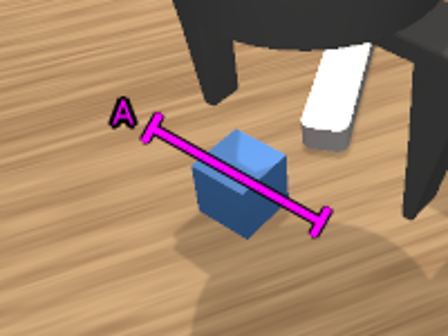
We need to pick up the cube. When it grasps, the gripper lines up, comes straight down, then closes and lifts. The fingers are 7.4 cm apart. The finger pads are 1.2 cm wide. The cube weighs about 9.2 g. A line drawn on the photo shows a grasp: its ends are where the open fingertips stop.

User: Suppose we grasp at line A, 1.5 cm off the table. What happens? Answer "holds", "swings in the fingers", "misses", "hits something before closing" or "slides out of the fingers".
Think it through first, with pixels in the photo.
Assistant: Open fingertips: [152, 127] and [320, 222]
Way in: clear.
The fingers overlap it by 0.7 cm from their tips.
Width at the pads: 2.0 cm
Once gripped, the pads press on it head-on.
Weight: about 9.2 g
Center of mass: [241, 183], 0.1 cm horizontally from the middle of where it's gripped
The pads can hold that.
Answer: holds
